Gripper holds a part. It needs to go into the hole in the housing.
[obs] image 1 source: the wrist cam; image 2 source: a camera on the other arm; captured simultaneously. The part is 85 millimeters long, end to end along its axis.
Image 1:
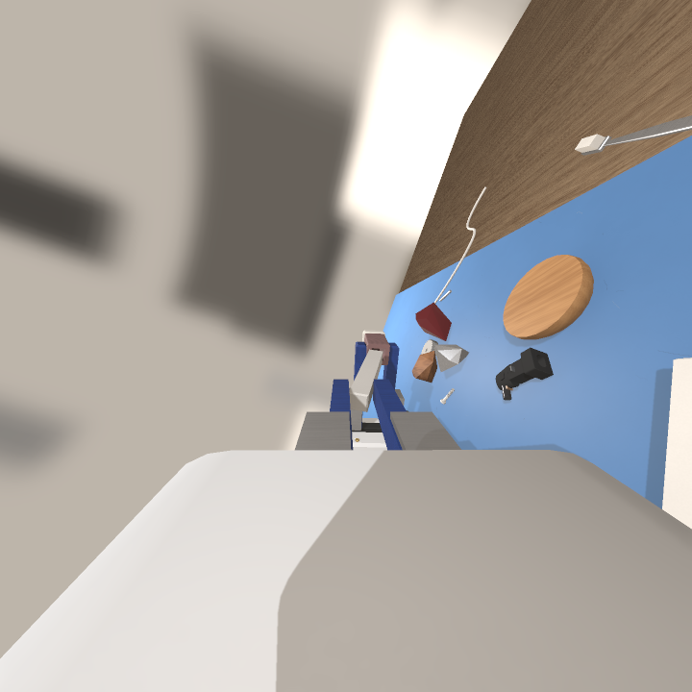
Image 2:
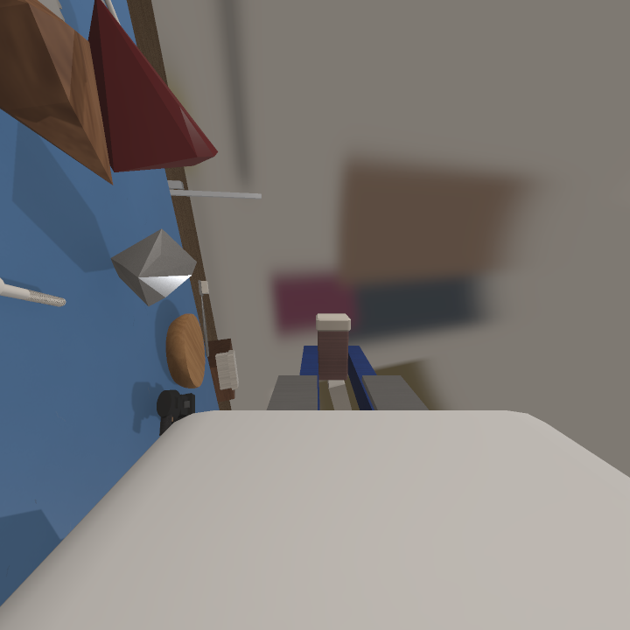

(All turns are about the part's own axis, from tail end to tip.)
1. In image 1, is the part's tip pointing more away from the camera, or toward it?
away
